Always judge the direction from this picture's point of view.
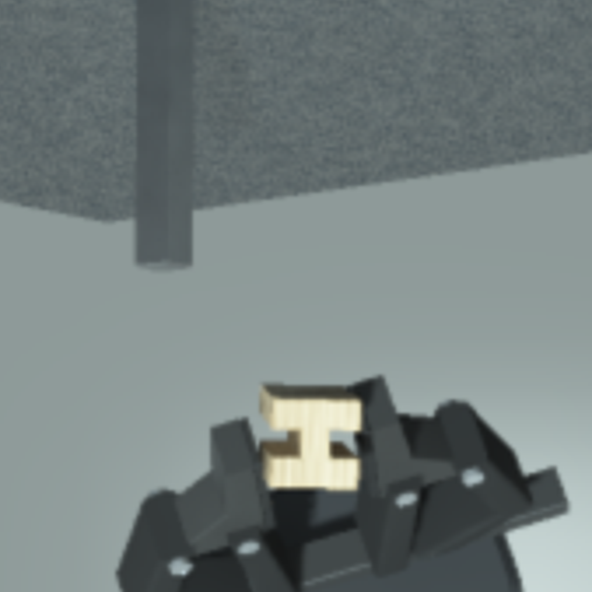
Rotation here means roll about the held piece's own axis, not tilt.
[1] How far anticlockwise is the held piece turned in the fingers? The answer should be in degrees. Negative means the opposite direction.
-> -18
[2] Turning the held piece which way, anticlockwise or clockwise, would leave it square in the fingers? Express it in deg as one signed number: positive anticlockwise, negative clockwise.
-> +18
